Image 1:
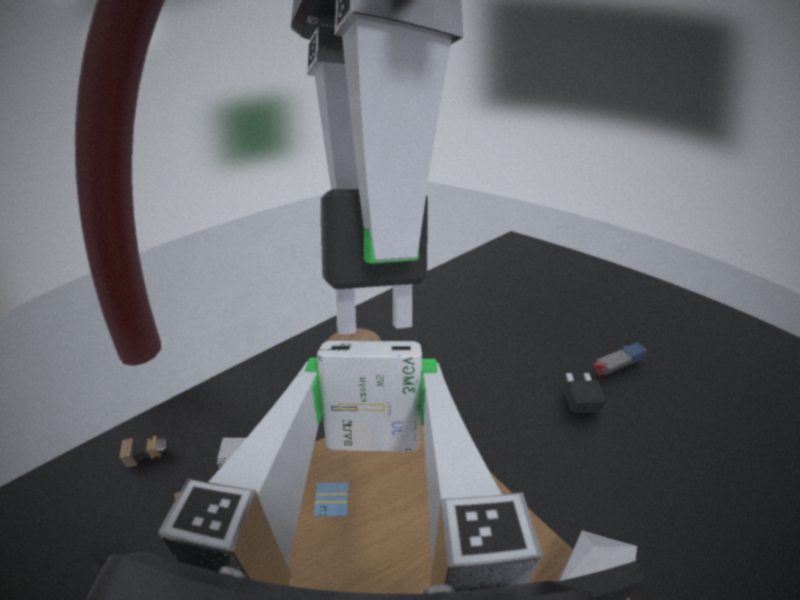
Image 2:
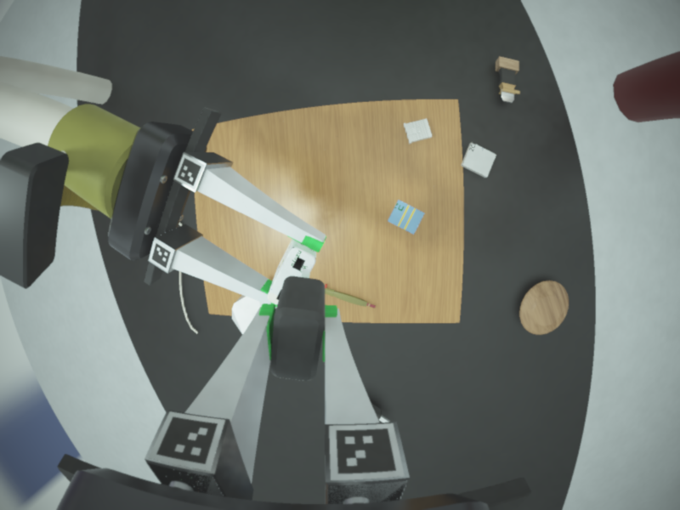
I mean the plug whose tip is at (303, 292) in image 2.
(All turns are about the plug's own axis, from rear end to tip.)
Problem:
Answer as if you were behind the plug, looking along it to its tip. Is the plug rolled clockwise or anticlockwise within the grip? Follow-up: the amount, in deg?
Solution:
clockwise, 7.7 deg

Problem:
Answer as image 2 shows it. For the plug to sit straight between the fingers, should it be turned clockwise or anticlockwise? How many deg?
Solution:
anticlockwise, 7.7 deg

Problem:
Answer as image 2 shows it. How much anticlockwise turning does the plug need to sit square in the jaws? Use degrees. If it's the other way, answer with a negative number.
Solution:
7.7

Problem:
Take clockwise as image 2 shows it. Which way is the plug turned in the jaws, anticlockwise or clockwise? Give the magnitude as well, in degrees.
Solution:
clockwise, 7.7 deg
